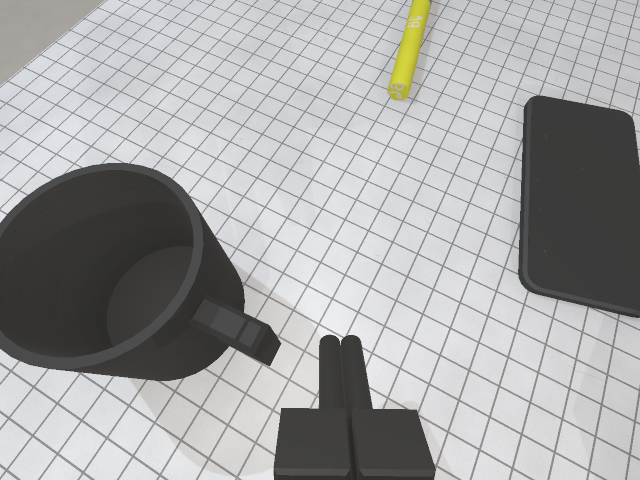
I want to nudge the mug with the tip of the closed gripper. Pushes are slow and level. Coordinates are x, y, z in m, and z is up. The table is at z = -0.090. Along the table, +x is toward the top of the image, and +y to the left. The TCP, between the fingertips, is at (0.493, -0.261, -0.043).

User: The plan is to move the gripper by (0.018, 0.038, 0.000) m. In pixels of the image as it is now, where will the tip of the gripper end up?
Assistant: (251, 310)

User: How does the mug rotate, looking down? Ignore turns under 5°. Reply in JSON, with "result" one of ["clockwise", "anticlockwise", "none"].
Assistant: {"result": "none"}

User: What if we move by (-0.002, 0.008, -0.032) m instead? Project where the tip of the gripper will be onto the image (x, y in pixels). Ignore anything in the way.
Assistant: (319, 366)

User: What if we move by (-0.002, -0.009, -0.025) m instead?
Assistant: (356, 364)

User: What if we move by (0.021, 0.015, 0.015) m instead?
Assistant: (303, 296)
